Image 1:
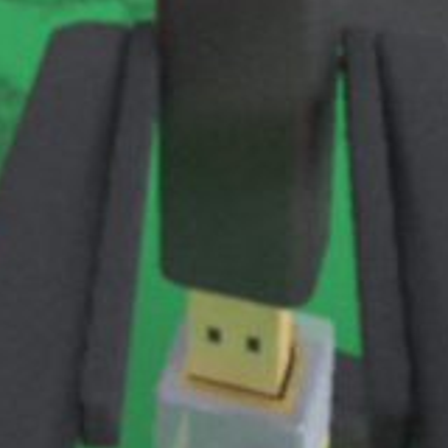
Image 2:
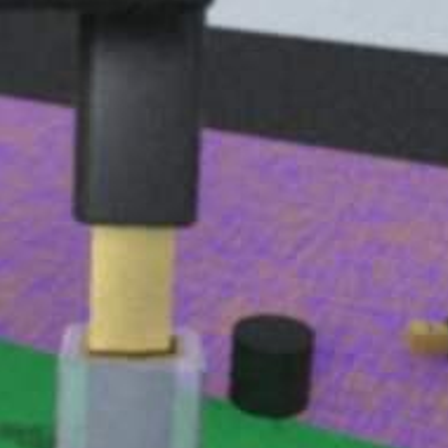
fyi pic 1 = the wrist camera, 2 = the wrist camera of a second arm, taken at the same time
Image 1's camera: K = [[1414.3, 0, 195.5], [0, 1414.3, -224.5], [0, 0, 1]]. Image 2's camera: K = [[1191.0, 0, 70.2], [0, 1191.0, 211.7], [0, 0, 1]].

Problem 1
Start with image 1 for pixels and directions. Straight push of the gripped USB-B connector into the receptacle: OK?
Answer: Yes. It's lined up and straight, so push it straight in.

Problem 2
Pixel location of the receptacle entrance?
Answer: (246, 355)

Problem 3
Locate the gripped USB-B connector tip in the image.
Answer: (243, 355)

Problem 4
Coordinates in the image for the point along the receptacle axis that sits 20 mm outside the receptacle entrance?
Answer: (250, 183)

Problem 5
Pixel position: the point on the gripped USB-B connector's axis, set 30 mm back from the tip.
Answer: (249, 87)

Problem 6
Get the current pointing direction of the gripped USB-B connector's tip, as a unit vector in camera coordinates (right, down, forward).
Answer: [0.00, 0.90, 0.43]

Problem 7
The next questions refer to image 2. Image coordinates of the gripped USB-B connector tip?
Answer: (130, 341)

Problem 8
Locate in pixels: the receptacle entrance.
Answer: (132, 344)

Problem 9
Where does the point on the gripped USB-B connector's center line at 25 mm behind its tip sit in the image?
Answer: (139, 73)

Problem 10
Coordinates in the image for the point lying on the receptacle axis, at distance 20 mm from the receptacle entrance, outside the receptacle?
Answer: (140, 130)

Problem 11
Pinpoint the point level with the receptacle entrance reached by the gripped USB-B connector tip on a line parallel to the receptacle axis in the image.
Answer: (130, 343)

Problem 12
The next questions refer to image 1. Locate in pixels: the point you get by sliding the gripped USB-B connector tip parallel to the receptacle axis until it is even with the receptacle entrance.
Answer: (243, 356)
